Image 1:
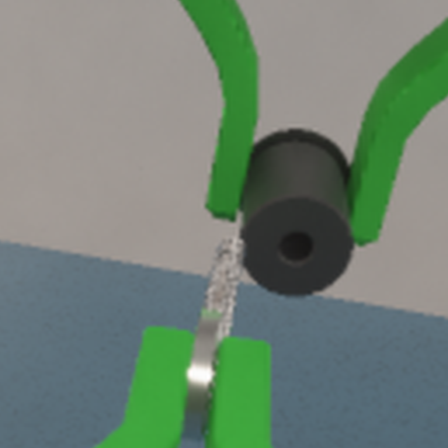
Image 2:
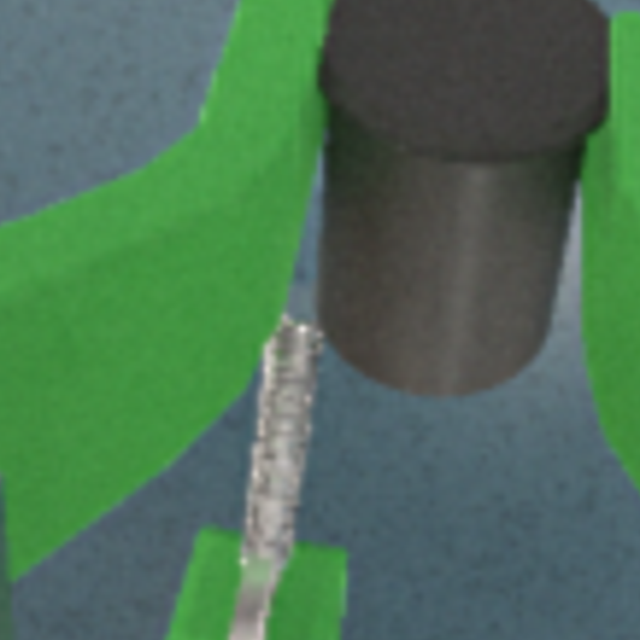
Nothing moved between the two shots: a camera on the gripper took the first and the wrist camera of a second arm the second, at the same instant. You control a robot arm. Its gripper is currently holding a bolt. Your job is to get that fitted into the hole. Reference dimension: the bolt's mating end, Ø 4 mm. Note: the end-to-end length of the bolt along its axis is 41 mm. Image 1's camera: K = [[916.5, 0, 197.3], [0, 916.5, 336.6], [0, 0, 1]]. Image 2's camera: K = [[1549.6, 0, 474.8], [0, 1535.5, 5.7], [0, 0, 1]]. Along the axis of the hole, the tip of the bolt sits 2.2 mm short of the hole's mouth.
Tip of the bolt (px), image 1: [231, 247]
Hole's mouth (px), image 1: [296, 248]
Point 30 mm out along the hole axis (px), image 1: [301, 363]
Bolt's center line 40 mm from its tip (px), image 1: [196, 405]
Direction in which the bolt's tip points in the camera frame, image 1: [0.12, -0.49, 0.86]
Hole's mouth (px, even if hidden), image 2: [433, 306]
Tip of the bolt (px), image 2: [301, 303]
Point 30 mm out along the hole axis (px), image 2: [400, 557]
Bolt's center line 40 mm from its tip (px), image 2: [254, 628]
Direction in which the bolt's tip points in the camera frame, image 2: [0.16, -0.80, -0.57]
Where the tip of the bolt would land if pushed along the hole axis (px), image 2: [302, 282]
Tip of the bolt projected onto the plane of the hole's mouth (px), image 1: [232, 240]
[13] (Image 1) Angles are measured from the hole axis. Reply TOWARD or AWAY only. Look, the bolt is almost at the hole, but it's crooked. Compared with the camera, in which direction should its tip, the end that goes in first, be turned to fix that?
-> TOWARD
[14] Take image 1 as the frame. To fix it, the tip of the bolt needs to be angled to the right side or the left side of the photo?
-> It needs to be angled to the left side.
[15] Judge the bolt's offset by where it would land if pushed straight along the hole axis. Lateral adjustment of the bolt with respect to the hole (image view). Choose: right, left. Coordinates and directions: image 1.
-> Right
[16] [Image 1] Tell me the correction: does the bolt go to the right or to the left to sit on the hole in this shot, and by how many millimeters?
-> To the right, 9.1 millimeters
